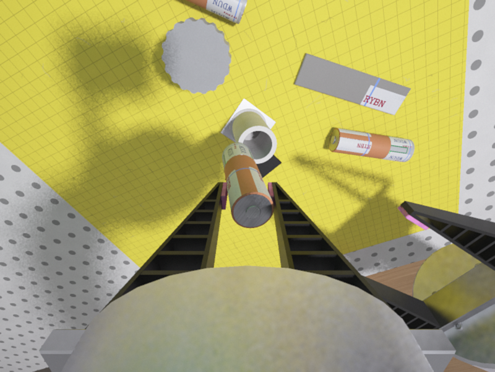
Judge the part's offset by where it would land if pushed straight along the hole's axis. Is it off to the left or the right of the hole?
left
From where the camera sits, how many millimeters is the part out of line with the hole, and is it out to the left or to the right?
16.6 mm, to the left
